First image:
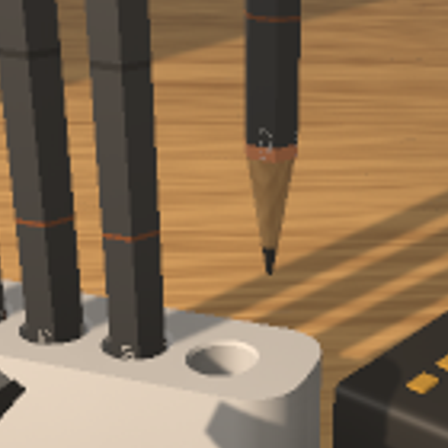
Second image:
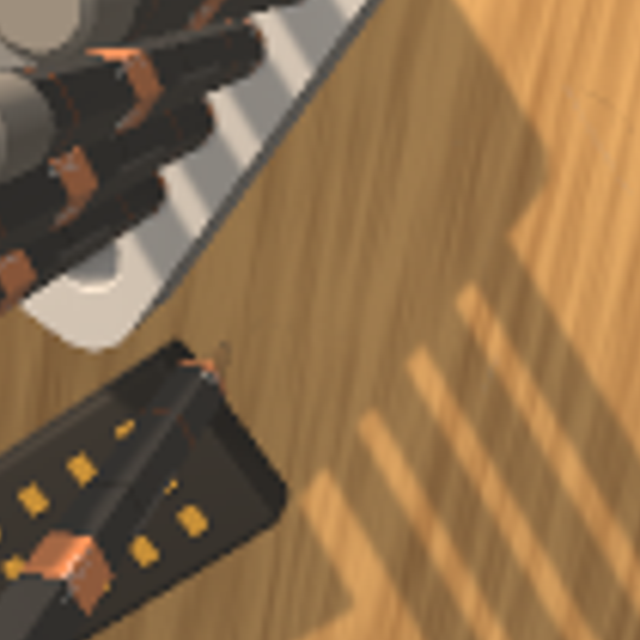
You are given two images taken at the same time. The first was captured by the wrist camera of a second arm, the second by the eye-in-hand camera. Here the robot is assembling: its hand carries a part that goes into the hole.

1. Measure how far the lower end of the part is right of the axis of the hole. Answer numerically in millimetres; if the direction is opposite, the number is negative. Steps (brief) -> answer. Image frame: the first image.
Leading end at (269,274), hole at (222,357)
Gap along the axis ≈ 2.1 mm
Pushed straight in, it lands at (269,284)
Its miss has a component of 48.3 px right
Scale that way ≈ 5.9 px/mm
Offset = 48.3 / 5.9 = 8.2 mm
Answer: +8.2
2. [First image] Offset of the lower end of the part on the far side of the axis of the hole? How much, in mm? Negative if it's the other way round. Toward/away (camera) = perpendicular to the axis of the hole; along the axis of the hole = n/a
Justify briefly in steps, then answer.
The first image: leading end at (269,274), hole at (222,357)
The second image: leading end at (226,345), hole at (89,259)
Let g be the gap along the axis, d the offset away from the first image's camera, and s the offset to the right in the first image
s ≈ 8.2 mm
In the first image it looks 14.8 mm out along the axis: 0.87 g + 0.5 d - 0.01 s = 14.8
In the second image it looks -10.6 mm out along the axis: 0.37 g - 0.64 d + 0.67 s = -10.6
Solving: g = 2.0 mm, d = 26.3 mm
Answer: +26.3
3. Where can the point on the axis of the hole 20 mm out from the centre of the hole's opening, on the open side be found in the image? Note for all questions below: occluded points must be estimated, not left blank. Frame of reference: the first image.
(219,244)
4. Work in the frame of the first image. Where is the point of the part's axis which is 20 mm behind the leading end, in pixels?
(270,170)
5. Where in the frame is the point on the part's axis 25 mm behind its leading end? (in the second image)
(194,391)
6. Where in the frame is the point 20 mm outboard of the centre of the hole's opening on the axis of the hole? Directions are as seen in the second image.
(50,285)
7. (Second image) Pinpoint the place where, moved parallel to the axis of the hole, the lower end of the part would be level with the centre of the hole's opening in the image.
(228,342)
